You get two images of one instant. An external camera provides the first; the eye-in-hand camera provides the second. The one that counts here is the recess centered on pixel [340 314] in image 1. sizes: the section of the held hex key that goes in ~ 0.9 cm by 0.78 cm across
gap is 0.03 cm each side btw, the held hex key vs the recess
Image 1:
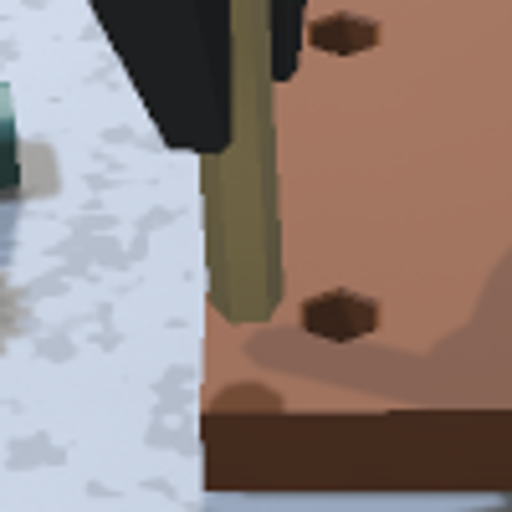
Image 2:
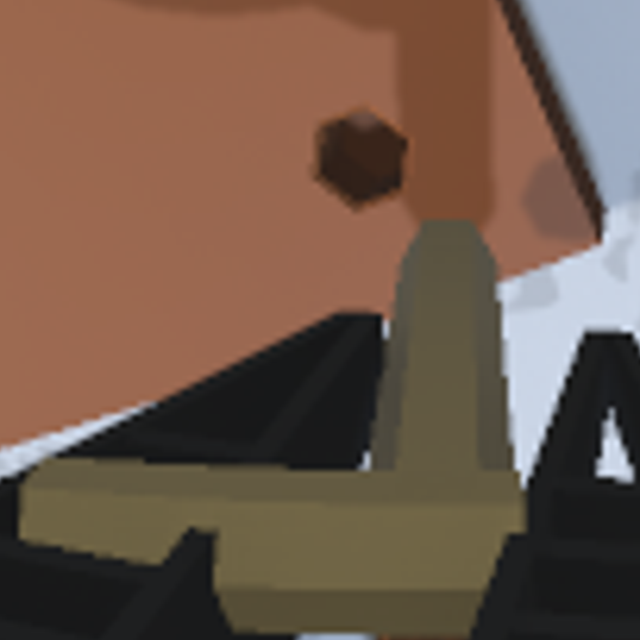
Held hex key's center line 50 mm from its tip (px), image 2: (441, 465)
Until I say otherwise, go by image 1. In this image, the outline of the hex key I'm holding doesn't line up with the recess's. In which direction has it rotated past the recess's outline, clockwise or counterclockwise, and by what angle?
Clockwise, 23°.
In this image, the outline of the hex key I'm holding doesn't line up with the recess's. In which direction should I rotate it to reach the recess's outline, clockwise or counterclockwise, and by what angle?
Counterclockwise, 23°.
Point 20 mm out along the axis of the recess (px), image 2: (312, 214)
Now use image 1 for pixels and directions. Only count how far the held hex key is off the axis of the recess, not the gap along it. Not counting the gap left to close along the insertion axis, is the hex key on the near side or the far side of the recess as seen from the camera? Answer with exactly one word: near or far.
near
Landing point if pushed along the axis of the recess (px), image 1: (248, 343)
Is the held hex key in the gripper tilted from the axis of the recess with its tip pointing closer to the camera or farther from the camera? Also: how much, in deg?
Farther, 8°
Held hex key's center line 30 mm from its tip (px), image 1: (235, 116)
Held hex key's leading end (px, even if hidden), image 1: (246, 302)
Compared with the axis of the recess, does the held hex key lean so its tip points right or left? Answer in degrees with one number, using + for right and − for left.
1
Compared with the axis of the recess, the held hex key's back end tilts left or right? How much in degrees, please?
Left, 1°
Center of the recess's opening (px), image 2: (361, 158)
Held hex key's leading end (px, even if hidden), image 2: (448, 259)
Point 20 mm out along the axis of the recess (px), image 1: (336, 177)
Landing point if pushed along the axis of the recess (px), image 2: (458, 241)
